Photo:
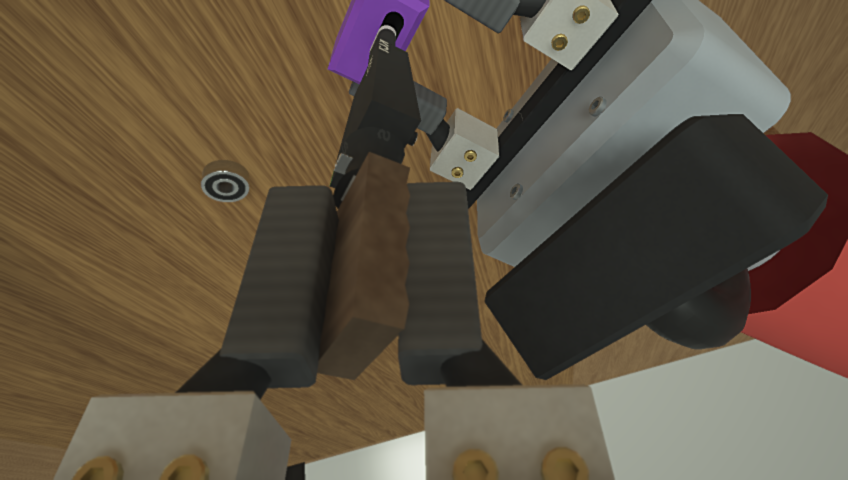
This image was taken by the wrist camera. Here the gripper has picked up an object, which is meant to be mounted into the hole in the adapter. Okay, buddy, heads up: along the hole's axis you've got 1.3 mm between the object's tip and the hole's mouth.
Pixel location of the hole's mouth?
[389, 31]
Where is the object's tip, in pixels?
[383, 40]
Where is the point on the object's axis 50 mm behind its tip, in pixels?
[370, 174]
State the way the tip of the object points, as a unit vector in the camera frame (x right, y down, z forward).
[-0.01, -0.76, 0.65]
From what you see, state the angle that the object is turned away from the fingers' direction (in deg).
0 deg
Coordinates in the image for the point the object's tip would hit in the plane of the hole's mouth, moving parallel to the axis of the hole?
[383, 37]
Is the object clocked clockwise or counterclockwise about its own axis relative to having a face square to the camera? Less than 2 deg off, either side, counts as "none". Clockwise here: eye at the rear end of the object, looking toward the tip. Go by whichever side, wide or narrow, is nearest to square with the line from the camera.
Clockwise
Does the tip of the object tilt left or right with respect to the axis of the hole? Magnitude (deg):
Left, 1 deg
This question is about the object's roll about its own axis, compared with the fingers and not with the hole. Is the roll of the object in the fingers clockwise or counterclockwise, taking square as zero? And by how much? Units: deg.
Clockwise, 29 deg
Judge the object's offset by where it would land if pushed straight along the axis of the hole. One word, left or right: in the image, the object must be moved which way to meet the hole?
right
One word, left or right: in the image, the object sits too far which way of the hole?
left
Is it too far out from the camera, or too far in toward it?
Too far out from the camera, 2 mm.
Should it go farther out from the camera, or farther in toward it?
Farther in toward the camera, 2 mm.
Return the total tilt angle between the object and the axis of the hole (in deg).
1 deg
